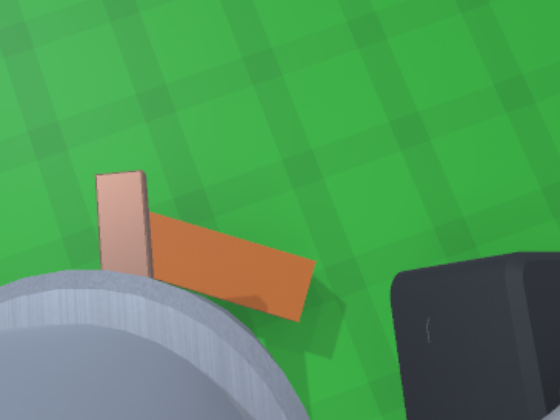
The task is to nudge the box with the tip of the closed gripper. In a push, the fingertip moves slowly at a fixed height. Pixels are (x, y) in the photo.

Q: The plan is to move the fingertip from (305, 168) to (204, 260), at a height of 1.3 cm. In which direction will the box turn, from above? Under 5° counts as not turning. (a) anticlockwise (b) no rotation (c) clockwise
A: a
